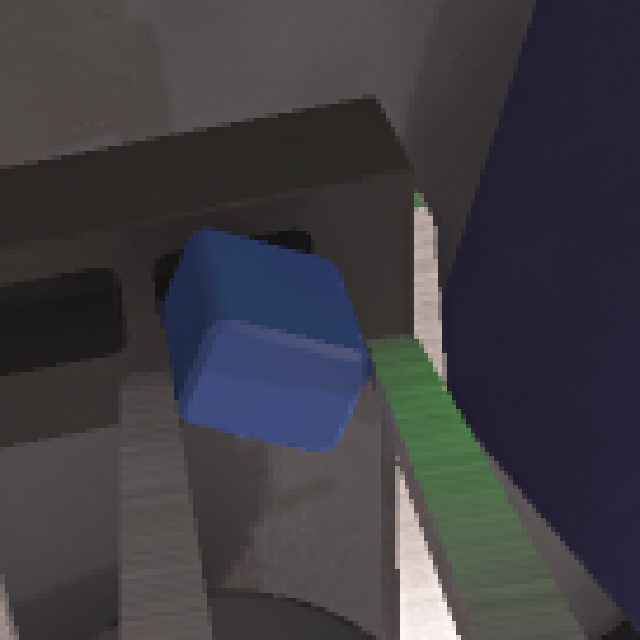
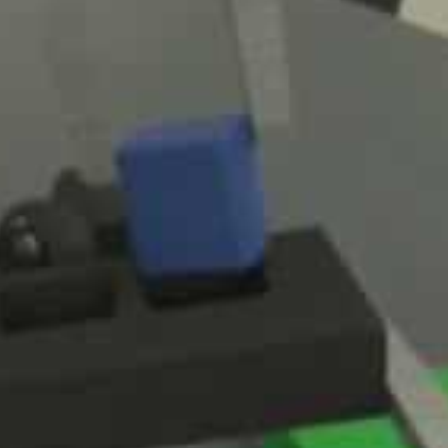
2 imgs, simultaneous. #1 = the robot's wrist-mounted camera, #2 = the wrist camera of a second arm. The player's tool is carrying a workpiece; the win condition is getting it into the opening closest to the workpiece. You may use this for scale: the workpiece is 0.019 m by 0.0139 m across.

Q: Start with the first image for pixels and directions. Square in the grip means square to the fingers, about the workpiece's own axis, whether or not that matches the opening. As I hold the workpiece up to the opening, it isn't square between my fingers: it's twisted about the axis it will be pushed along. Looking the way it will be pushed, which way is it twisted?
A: Clockwise

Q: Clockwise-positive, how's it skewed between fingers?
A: +26°

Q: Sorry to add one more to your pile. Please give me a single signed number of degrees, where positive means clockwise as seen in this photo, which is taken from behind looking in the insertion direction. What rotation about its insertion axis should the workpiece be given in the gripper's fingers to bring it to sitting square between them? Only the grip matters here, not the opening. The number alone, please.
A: -26

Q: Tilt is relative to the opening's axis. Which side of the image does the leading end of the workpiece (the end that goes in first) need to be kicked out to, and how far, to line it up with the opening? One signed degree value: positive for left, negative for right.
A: 3°

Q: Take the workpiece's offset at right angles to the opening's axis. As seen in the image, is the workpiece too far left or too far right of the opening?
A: Too far right

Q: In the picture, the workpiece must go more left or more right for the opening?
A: More left

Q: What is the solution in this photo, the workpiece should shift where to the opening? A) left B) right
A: A

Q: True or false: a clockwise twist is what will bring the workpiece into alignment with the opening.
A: False

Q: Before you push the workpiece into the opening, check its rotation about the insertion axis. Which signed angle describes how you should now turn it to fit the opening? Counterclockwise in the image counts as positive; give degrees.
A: +26°

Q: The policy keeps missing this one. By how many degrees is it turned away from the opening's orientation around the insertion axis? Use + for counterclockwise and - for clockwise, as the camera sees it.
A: -26°

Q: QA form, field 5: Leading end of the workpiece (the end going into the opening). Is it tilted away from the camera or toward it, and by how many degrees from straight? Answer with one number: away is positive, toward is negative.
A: 11°

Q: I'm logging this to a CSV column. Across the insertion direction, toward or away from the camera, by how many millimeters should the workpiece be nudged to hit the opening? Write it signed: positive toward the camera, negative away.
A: -1.5

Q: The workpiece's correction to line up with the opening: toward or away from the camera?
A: Away

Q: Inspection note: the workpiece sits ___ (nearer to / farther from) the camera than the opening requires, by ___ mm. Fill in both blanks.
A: Nearer to, 1.5 mm
